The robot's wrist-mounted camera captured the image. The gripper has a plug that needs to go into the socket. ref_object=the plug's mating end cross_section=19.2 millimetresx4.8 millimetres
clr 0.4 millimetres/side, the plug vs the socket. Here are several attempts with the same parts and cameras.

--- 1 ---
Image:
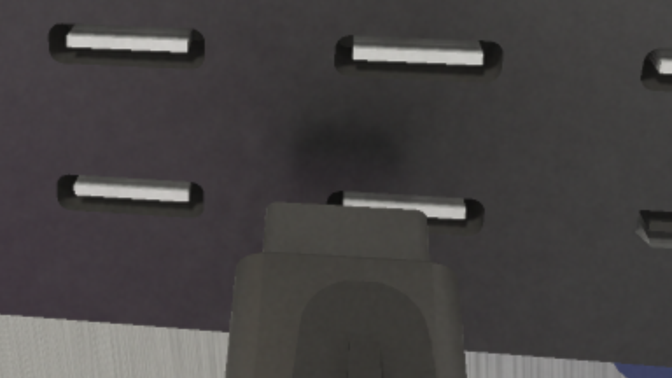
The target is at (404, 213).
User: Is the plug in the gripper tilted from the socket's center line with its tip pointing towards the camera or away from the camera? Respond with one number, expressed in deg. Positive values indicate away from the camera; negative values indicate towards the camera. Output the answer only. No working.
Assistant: -18

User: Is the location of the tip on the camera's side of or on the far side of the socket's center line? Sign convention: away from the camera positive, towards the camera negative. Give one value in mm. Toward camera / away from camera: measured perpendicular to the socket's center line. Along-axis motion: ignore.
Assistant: -4.5

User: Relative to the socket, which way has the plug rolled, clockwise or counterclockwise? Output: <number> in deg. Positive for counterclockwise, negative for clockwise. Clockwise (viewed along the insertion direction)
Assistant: 0
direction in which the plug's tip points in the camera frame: [0.13, -0.66, 0.74]
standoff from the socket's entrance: 8.4 mm

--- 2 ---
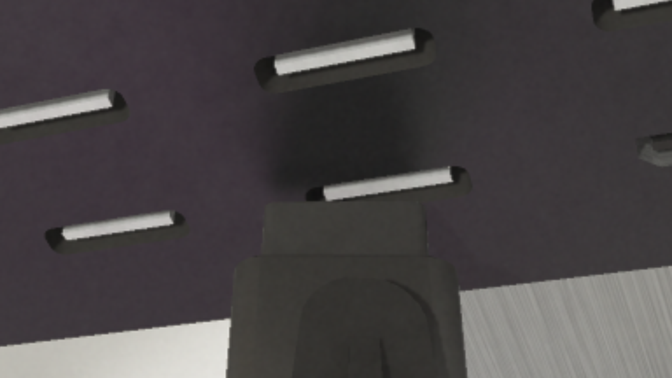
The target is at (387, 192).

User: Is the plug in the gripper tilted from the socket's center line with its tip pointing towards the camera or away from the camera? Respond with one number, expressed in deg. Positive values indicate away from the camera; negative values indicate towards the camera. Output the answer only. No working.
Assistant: -2

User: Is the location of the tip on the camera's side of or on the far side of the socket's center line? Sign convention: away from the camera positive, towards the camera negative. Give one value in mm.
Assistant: 0.9

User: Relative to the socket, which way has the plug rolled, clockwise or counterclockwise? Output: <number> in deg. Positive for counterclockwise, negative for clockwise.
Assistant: -13
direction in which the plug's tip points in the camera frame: [0.11, -0.69, 0.72]
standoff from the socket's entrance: 2.6 mm

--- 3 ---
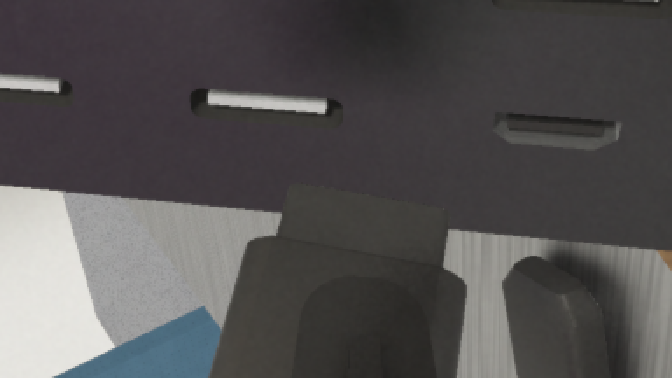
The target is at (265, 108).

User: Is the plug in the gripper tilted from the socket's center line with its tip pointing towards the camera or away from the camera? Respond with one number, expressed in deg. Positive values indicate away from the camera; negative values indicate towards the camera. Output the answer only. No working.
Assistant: -3

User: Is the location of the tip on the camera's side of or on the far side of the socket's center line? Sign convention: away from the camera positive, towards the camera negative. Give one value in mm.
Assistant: 0.5

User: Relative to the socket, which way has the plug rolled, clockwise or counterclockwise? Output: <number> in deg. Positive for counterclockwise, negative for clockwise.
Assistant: -1
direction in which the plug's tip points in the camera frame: [0.28, -0.71, 0.64]
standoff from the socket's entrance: 13.4 mm

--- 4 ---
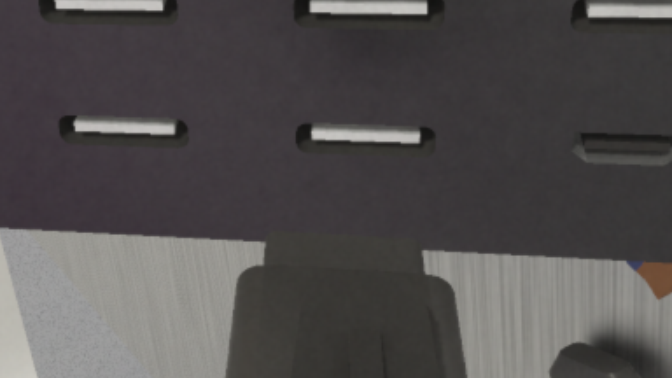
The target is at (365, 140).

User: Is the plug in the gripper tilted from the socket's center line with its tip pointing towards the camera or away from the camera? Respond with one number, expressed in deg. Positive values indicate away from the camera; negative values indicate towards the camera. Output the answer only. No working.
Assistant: 5

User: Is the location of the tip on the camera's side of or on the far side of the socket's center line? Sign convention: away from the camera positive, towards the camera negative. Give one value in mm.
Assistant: -2.4

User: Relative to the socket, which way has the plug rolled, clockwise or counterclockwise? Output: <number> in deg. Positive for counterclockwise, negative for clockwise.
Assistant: -2
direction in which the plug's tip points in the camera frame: [0.13, -0.48, 0.87]
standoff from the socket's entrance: 26.3 mm

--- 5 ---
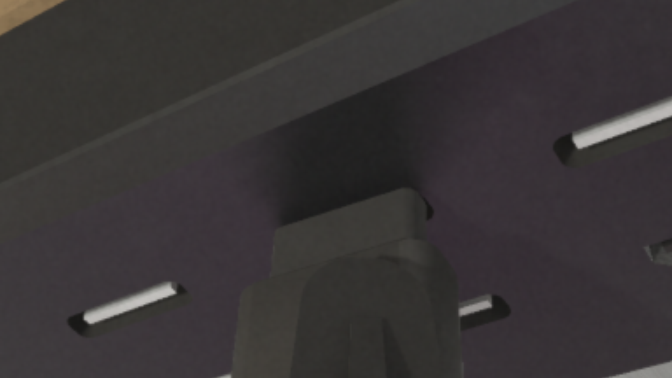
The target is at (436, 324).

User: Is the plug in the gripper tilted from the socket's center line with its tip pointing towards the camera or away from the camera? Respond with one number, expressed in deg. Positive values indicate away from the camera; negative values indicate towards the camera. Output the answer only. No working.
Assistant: -1

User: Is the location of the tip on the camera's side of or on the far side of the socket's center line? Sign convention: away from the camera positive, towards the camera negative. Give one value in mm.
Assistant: -22.2

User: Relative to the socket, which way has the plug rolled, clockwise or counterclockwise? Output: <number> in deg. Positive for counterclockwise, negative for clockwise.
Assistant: -2
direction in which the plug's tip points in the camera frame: [0.15, -0.67, 0.73]
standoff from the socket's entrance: 1.1 mm

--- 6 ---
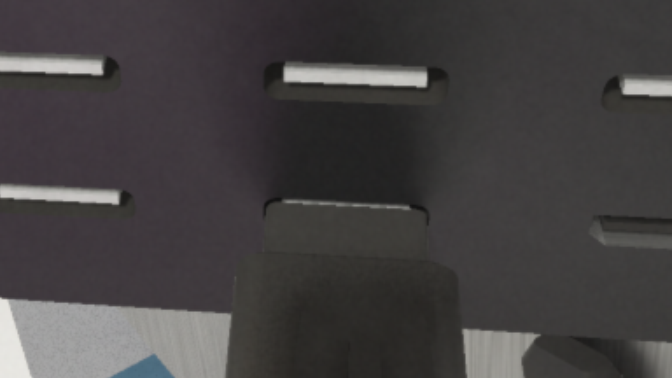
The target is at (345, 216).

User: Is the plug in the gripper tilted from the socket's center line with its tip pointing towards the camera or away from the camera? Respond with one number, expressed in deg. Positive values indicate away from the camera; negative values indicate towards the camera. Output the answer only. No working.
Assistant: 0

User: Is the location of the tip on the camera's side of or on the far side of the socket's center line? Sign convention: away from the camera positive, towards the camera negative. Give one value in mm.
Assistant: 0.0

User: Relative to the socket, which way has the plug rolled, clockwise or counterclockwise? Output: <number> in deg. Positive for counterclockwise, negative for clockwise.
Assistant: 0
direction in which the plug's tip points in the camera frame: [0.13, -0.66, 0.74]
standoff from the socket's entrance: 0.2 mm

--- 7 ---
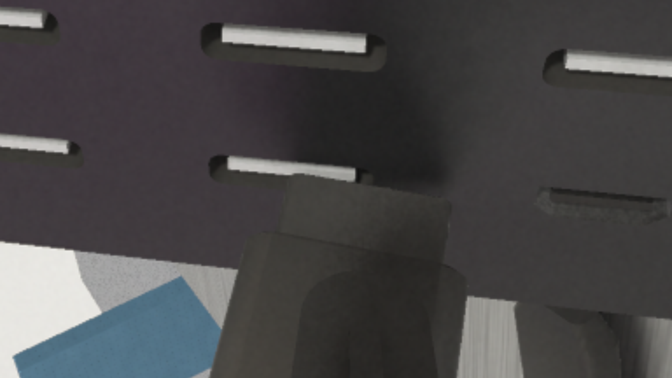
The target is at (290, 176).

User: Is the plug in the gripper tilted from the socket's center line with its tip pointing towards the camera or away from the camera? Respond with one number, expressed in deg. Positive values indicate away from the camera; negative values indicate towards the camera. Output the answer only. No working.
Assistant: -6

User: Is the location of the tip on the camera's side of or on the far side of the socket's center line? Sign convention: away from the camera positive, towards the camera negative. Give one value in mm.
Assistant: -0.2

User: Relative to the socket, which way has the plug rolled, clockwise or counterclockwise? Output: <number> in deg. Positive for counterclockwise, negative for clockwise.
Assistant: 0
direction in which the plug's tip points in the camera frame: [0.27, -0.77, 0.58]
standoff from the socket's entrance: 1.6 mm

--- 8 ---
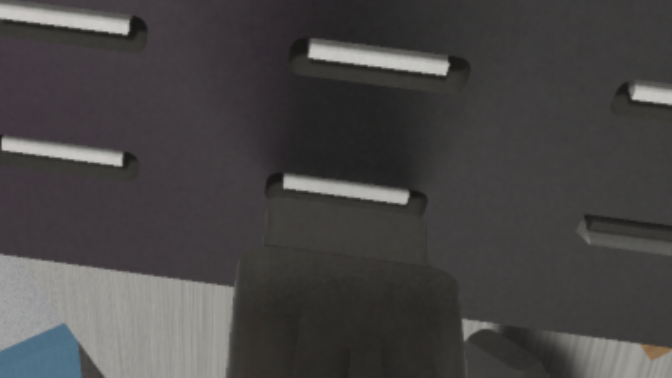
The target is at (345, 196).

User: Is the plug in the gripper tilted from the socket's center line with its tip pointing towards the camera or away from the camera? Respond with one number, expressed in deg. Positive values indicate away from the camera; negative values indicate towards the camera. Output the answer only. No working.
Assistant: 1

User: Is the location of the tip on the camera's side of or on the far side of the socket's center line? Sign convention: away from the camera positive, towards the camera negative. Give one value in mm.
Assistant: 0.0

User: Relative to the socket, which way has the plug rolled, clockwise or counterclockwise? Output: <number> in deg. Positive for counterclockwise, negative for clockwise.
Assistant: 0
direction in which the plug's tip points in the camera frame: [0.12, -0.65, 0.75]
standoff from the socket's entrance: 3.5 mm
